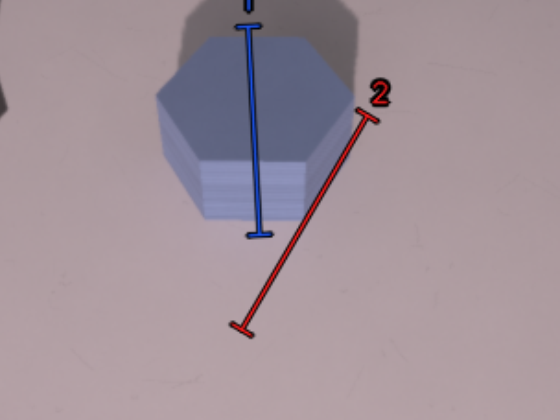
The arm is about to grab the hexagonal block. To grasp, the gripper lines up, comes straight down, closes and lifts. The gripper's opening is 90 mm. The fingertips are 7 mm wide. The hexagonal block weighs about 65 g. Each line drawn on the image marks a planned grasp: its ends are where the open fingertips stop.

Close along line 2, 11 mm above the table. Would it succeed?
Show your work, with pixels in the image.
Open fingertips: (241, 329) and (367, 115)
Way in: clear.
The fingers overlap it by 18 mm from their tips.
They only catch its edge, so the first finger pushes it aside.
Answer: No.
